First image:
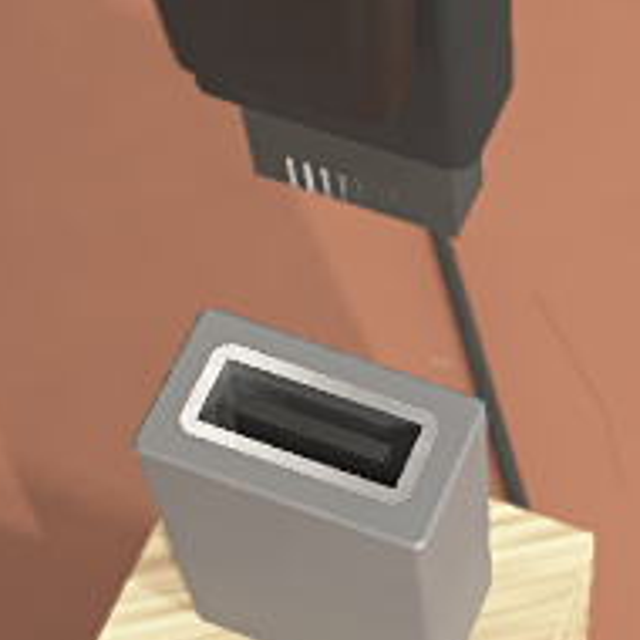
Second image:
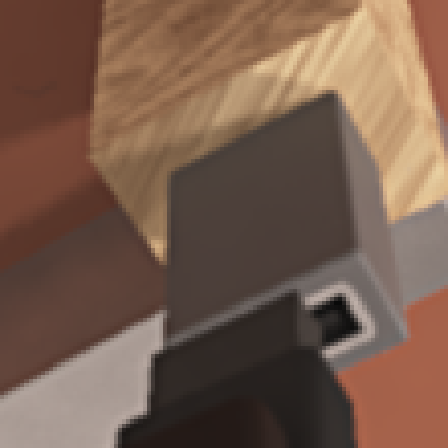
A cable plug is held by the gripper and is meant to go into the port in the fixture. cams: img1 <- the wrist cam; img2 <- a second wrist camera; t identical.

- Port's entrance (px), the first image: (309, 422)
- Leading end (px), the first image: (369, 180)
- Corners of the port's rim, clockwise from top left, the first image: (227, 357), (424, 425), (394, 490), (195, 419)
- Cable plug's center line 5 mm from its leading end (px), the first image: (363, 140)
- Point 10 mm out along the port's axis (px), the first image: (297, 360)
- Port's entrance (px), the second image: (286, 342)
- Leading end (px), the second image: (235, 340)
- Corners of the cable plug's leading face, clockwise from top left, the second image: (150, 353), (296, 286), (320, 326), (177, 390)
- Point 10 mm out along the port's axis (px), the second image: (290, 400)
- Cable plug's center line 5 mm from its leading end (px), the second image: (234, 372)
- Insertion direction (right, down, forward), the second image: [-0.02, -0.71, 0.71]
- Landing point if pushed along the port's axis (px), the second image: (232, 251)
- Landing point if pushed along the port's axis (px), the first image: (382, 286)
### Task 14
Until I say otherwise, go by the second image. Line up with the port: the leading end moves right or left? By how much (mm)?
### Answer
Right, 5.1 mm
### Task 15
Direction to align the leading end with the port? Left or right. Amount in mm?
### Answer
Right, 5.1 mm
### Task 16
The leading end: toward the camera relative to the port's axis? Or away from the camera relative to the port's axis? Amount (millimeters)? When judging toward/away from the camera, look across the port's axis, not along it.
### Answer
Toward, 11.8 mm
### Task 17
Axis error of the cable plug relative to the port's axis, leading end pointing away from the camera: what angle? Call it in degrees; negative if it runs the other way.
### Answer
0
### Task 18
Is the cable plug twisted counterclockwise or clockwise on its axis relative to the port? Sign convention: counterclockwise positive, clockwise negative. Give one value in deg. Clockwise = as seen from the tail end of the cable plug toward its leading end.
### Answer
0
